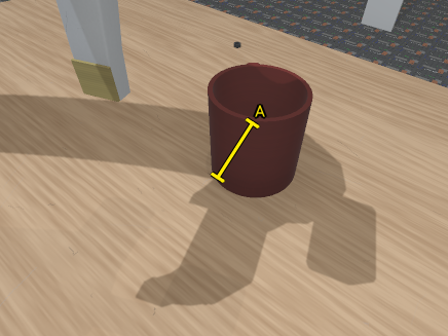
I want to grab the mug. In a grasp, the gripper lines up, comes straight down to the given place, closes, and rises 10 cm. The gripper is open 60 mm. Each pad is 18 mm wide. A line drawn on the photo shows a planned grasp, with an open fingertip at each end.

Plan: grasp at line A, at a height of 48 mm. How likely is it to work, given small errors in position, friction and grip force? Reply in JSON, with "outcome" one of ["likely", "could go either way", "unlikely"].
{"outcome": "likely"}
